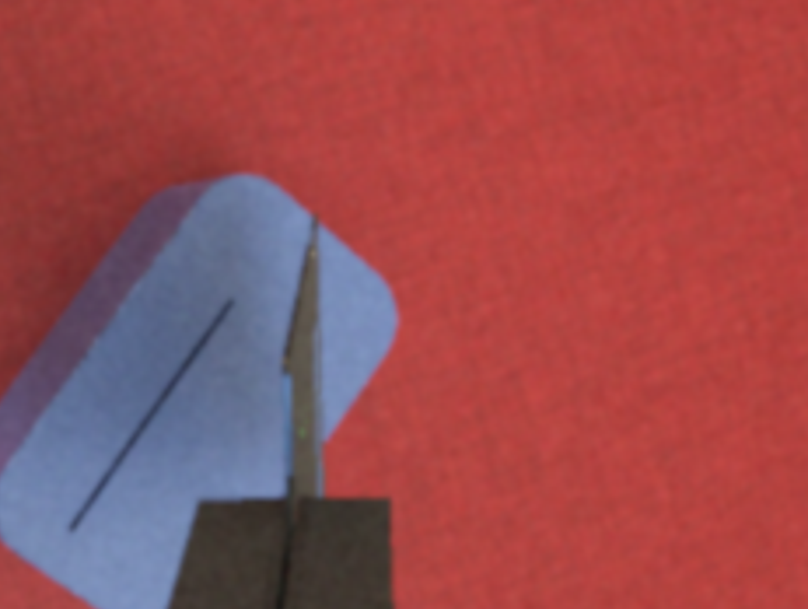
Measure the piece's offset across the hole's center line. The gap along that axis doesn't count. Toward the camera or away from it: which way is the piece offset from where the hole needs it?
Away
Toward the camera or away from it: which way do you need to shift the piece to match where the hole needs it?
Toward
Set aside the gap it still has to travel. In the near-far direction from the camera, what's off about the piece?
It's too far from the camera.
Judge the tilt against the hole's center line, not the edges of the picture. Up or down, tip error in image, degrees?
Up 19°
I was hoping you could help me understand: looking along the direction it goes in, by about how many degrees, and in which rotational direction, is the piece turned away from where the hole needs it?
42° counterclockwise
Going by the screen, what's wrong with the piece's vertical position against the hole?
It's high
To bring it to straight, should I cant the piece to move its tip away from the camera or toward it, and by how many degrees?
Tip toward the camera, 24°
